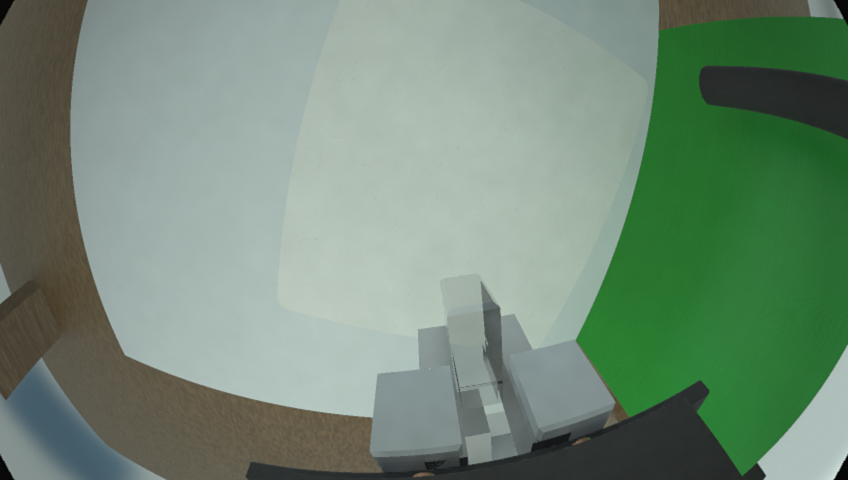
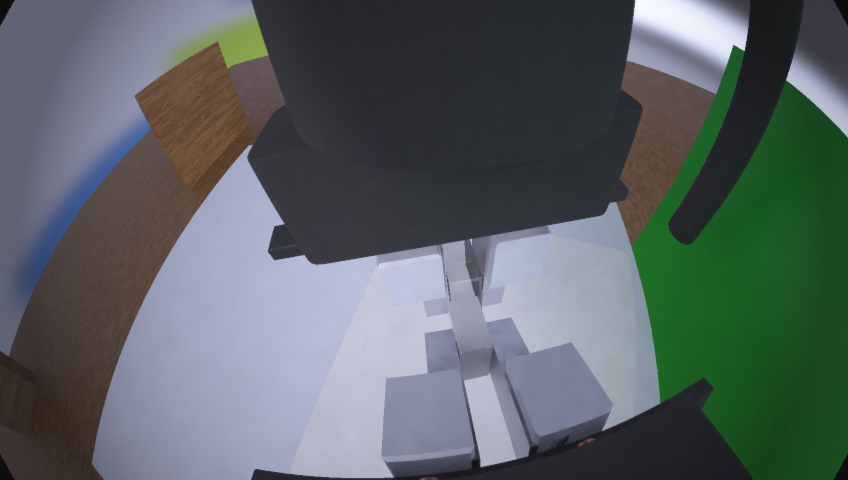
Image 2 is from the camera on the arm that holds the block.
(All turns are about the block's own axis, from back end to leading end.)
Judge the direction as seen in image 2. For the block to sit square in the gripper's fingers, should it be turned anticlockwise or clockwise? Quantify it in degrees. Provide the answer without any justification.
0°
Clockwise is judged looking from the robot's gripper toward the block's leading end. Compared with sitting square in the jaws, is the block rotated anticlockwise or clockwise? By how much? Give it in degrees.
0°
